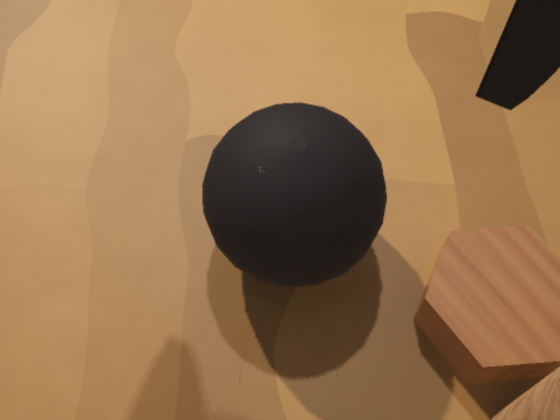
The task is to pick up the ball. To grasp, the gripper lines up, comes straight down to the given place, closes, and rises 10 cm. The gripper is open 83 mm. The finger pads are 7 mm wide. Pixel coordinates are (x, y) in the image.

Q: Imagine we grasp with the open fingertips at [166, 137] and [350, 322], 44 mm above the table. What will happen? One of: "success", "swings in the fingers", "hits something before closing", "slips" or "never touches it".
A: slips
